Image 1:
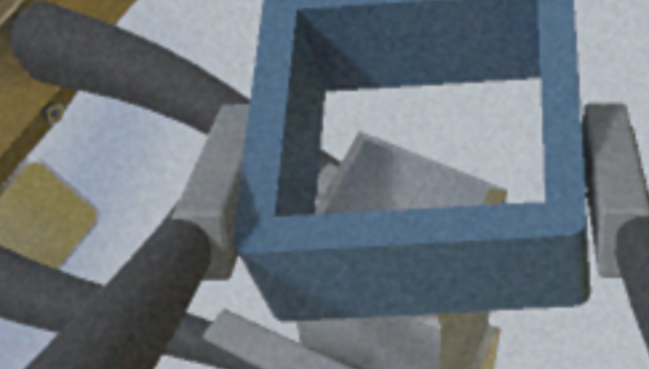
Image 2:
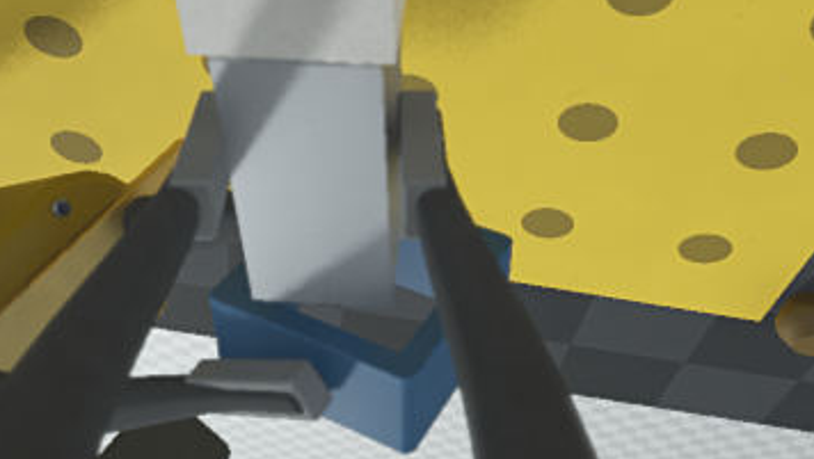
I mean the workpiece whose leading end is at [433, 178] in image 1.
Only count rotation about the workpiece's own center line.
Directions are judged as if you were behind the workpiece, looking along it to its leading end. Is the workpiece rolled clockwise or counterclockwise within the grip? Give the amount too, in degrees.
0°
